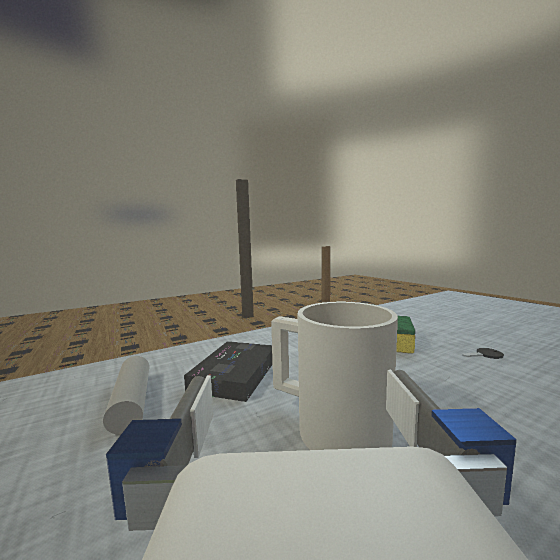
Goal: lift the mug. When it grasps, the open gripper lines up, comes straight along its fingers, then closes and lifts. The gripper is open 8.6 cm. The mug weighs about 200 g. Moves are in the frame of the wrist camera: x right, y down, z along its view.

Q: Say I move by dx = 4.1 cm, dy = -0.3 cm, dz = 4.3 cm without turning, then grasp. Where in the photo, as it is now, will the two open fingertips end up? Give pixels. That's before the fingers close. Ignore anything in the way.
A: [291, 363] and [423, 358]

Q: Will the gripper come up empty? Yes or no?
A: Yes

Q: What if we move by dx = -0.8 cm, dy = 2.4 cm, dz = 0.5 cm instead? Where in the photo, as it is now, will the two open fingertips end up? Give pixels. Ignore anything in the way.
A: [199, 438] and [367, 432]

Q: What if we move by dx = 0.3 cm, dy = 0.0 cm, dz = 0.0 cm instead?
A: [217, 394] and [391, 388]

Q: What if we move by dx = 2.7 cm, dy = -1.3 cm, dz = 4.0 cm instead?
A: [270, 348] and [404, 344]
